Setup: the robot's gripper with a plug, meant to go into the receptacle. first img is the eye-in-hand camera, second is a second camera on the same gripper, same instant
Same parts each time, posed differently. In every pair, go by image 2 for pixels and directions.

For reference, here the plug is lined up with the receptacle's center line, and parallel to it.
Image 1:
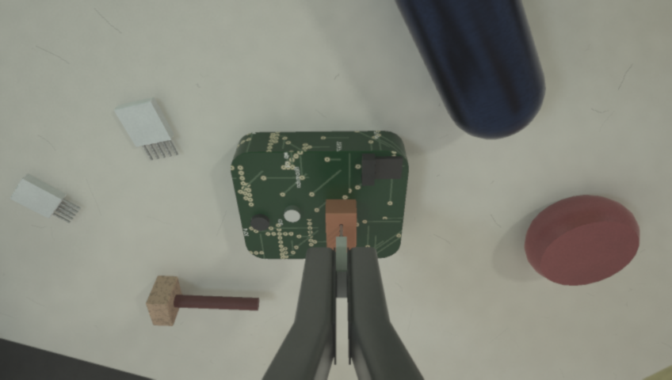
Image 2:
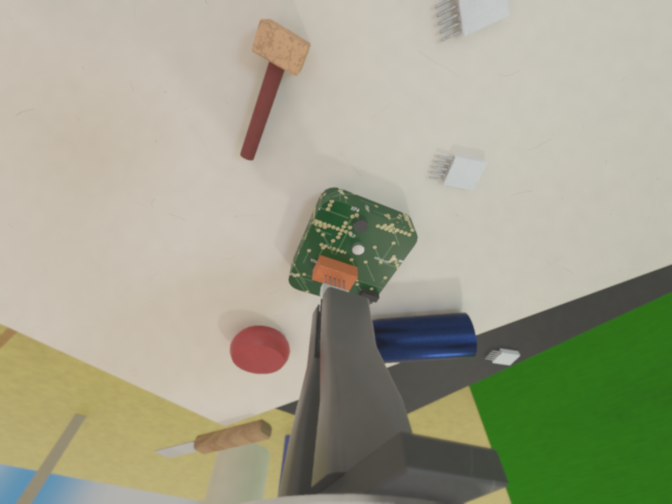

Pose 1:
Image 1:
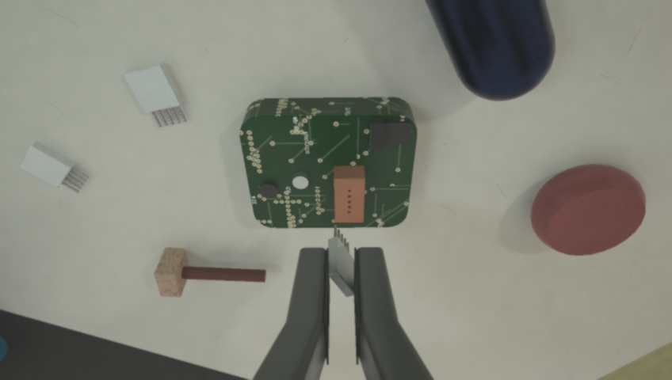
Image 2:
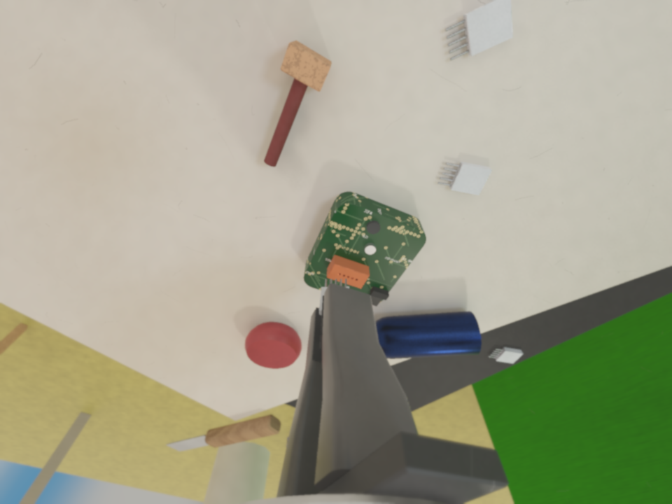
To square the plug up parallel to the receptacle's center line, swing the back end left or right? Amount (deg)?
1.1 degrees right
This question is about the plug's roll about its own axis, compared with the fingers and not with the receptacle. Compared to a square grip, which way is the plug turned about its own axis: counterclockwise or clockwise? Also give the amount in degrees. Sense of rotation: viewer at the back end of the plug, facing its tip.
26.0 degrees counterclockwise
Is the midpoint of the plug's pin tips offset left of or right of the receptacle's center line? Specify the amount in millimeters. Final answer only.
6.4 mm left
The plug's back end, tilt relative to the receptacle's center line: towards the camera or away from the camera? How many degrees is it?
0.7 degrees towards
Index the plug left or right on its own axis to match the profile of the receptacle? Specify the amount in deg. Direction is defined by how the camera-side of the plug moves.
26.0 degrees right
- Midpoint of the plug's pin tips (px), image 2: (336, 279)
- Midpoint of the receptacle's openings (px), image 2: (348, 277)
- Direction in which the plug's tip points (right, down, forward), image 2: [0.04, -0.60, 0.80]
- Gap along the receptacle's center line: 8.5 mm

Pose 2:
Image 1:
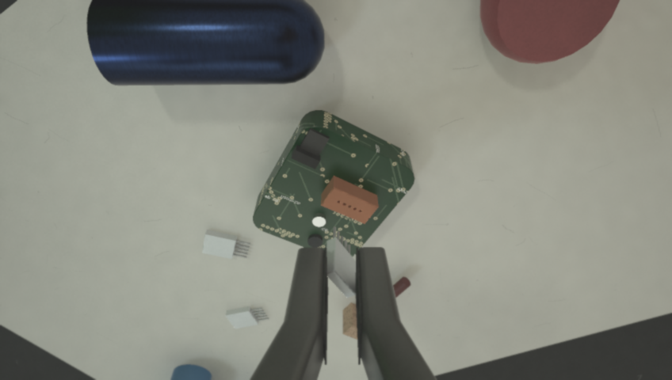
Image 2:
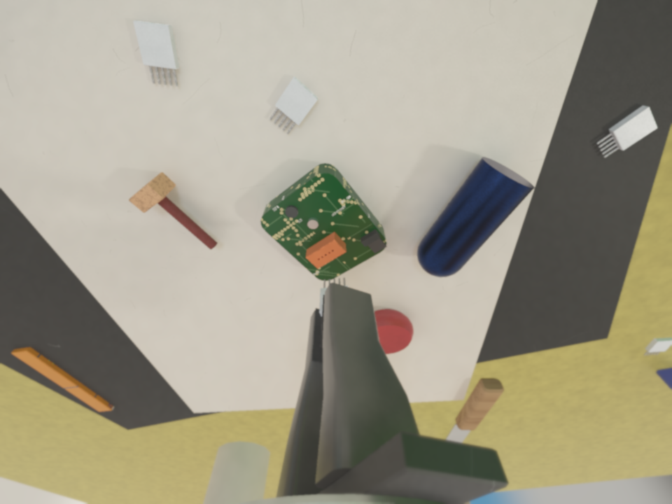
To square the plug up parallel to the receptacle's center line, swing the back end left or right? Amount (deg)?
0.9 degrees left
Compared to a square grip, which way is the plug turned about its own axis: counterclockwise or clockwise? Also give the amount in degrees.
30.4 degrees counterclockwise
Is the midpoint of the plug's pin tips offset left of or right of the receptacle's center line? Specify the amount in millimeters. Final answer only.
5.0 mm right
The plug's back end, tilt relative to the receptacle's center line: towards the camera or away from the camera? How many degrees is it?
0.7 degrees towards
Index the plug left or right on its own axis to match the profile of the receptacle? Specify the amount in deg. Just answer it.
29.8 degrees left
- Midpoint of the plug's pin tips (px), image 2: (334, 279)
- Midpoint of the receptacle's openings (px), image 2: (325, 255)
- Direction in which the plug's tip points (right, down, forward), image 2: [-0.02, -0.60, 0.80]
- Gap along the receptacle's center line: 21.7 mm

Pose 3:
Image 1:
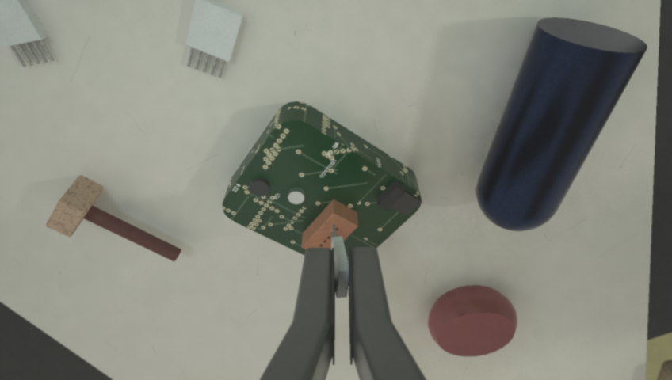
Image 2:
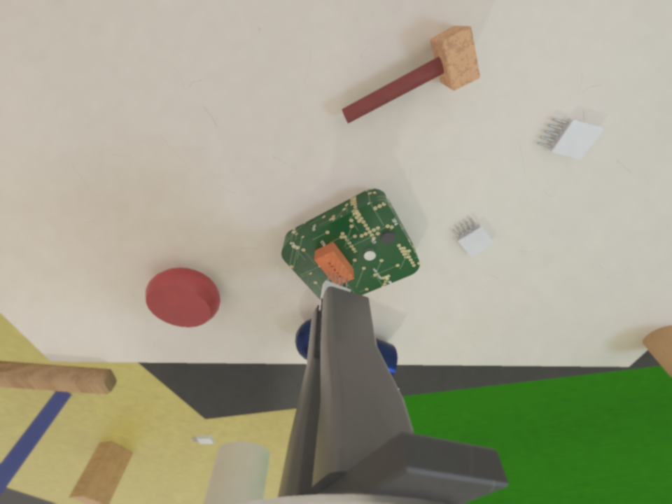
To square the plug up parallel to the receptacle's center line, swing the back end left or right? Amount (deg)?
4.8 degrees right
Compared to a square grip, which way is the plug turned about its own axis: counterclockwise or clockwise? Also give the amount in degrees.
3.8 degrees clockwise
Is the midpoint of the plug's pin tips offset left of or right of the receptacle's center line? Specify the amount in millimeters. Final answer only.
1.8 mm right
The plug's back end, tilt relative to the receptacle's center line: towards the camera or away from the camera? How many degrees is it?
7.6 degrees away
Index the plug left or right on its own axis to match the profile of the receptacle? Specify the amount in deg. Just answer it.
32.5 degrees right
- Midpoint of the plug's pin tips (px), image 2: (338, 275)
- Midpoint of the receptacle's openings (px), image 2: (334, 270)
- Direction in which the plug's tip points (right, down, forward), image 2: [0.09, -0.71, 0.70]
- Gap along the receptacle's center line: 1.5 mm

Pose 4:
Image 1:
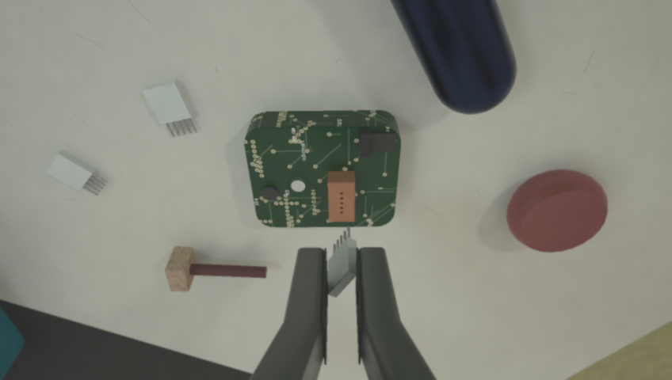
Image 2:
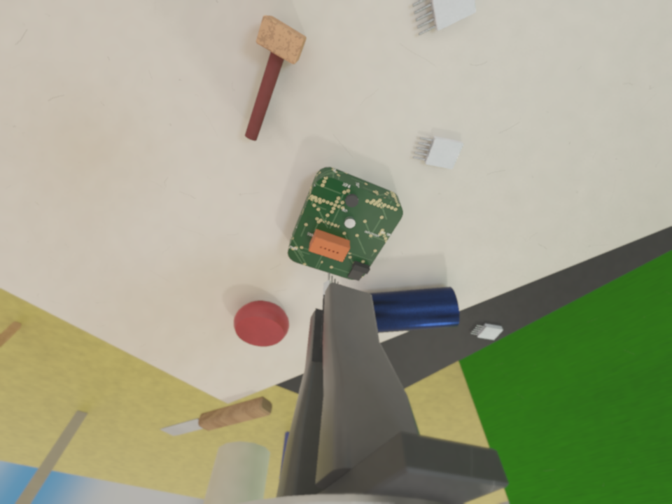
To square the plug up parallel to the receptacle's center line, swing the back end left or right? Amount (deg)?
0.3 degrees right
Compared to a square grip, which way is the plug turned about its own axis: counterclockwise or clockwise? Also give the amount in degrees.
30.8 degrees clockwise
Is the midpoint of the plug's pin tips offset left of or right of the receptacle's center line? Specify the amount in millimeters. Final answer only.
3.4 mm right
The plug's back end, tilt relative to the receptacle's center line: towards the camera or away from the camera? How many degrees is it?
0.3 degrees away
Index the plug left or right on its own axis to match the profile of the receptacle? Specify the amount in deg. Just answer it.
30.8 degrees left
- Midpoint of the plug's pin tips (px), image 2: (335, 279)
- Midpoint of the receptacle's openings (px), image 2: (329, 250)
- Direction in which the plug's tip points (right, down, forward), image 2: [0.01, -0.62, 0.79]
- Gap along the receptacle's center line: 22.9 mm
